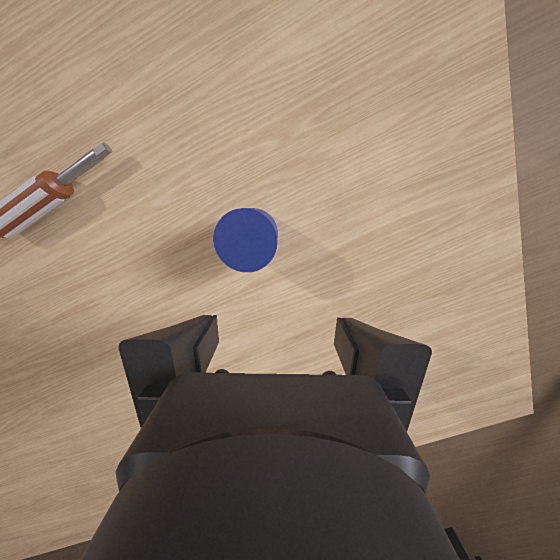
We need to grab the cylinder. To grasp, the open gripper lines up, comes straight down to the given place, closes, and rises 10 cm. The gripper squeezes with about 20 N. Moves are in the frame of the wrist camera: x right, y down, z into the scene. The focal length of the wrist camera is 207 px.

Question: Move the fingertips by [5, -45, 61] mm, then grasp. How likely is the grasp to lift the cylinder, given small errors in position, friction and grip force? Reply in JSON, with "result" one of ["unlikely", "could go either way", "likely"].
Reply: {"result": "unlikely"}

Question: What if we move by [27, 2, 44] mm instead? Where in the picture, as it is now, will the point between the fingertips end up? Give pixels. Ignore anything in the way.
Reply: [313, 319]

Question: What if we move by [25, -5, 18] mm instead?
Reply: [315, 315]

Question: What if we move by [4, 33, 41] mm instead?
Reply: [282, 360]

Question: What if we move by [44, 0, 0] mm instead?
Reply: [355, 329]

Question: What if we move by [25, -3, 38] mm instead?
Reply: [311, 313]

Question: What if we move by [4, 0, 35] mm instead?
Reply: [283, 318]

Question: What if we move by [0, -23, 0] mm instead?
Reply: [276, 287]

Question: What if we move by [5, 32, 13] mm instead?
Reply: [285, 376]
